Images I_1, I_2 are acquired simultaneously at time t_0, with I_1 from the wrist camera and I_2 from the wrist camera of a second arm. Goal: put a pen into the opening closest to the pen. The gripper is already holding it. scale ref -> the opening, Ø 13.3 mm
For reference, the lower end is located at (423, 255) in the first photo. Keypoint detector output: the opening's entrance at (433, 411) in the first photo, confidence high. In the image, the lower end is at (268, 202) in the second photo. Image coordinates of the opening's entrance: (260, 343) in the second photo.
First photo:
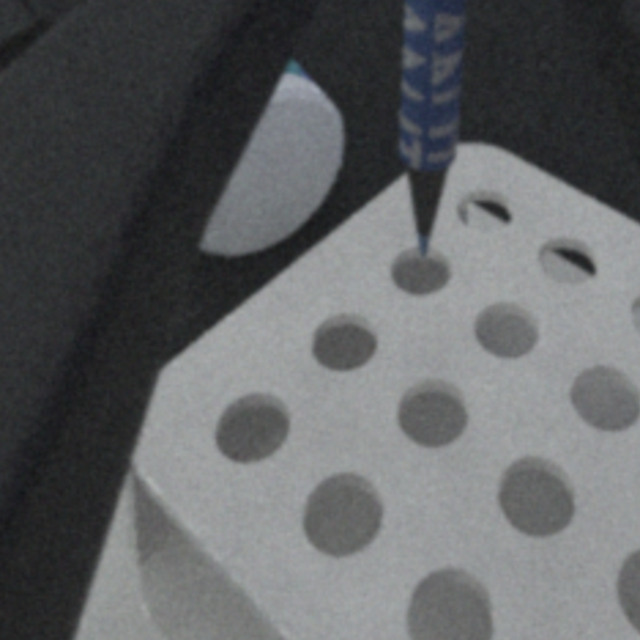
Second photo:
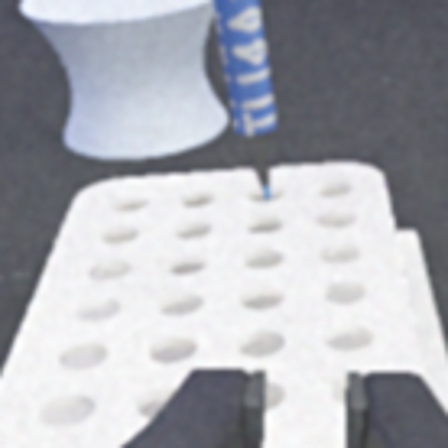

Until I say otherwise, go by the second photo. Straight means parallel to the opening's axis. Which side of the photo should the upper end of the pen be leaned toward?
The right.

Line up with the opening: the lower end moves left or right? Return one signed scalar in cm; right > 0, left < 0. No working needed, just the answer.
-0.6

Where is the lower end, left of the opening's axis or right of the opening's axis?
Right
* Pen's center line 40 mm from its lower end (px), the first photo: (434, 35)
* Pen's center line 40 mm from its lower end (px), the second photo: (240, 35)
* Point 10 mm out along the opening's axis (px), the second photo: (257, 310)
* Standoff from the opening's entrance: 3.9 cm
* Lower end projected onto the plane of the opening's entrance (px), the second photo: (281, 339)
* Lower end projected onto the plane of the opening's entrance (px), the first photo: (419, 439)

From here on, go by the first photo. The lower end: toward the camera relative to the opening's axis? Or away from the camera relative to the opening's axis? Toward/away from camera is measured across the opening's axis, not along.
Toward

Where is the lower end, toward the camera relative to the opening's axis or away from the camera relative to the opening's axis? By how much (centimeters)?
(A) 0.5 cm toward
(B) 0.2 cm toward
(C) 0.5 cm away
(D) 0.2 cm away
A
